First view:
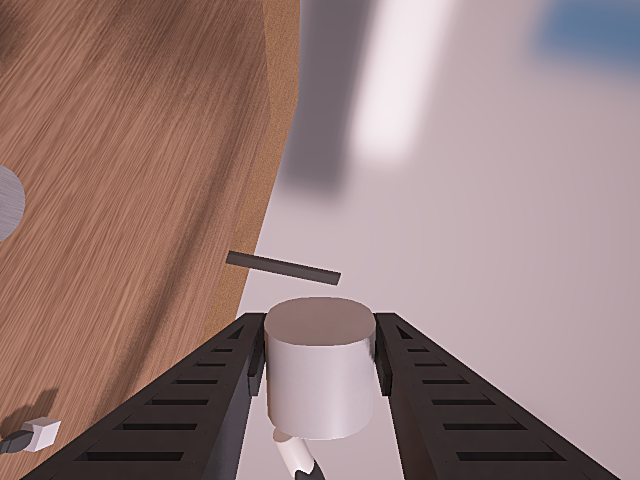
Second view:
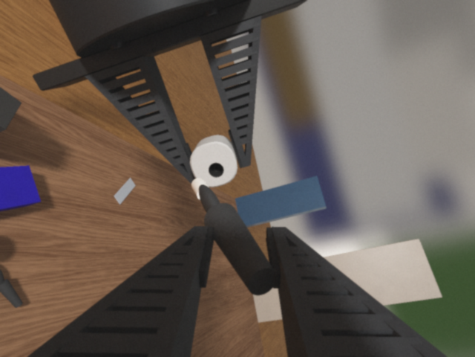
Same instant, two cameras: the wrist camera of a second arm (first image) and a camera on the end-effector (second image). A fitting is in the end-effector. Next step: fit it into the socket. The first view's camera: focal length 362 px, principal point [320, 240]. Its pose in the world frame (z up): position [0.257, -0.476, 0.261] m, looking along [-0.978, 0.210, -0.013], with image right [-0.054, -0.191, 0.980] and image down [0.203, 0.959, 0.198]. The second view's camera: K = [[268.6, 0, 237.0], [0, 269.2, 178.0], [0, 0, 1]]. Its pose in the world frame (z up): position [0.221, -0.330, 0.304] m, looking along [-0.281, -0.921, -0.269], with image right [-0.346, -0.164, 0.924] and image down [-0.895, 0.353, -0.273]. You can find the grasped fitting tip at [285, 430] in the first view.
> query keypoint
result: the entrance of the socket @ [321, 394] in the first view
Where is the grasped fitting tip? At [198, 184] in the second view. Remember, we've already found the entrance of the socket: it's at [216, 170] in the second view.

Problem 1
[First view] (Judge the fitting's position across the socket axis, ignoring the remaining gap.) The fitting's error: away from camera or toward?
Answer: Away from the camera.

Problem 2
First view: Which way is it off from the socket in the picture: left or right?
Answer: Left

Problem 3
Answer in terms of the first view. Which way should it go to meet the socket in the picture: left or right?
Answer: Right

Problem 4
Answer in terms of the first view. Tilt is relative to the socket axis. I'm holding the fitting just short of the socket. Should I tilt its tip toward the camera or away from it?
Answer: Away from the camera.

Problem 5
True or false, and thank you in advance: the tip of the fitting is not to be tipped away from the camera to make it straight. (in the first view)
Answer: False

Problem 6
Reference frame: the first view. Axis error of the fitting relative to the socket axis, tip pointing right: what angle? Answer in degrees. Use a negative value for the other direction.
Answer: -18
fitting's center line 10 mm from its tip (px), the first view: [301, 464]
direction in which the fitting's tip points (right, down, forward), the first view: [-0.31, -0.89, -0.33]
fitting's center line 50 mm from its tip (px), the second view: [247, 258]
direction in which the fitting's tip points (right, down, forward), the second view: [-0.35, -0.32, 0.88]
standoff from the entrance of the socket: 0.89 cm
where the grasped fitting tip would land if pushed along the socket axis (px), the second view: [200, 177]
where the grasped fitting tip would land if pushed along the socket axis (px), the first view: [284, 391]

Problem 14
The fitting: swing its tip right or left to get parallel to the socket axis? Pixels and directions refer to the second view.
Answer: right

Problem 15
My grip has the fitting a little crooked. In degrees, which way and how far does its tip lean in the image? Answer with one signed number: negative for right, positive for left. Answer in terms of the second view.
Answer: 19°
